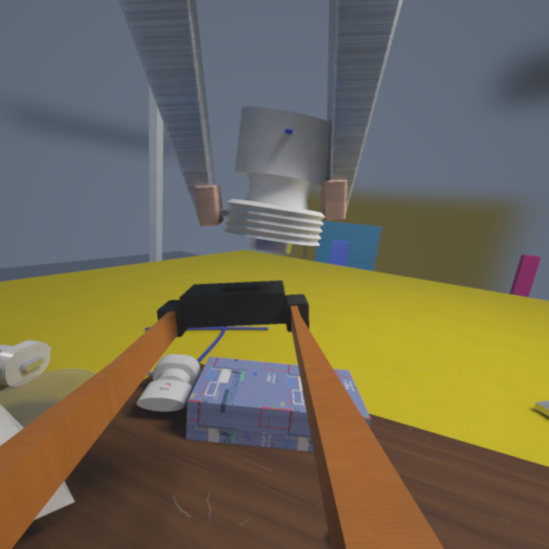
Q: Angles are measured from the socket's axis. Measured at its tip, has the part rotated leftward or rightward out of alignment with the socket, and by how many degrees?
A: Leftward, 11°
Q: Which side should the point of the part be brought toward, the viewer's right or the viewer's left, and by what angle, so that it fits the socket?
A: The viewer's right, 11°
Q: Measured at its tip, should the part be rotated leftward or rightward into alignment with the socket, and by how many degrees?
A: Rightward, 11°
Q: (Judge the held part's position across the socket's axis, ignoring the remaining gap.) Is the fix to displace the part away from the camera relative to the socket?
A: Yes
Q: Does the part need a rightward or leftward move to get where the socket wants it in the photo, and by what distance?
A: Leftward, 14.2 mm
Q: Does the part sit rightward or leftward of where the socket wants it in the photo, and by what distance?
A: Rightward, 14.2 mm
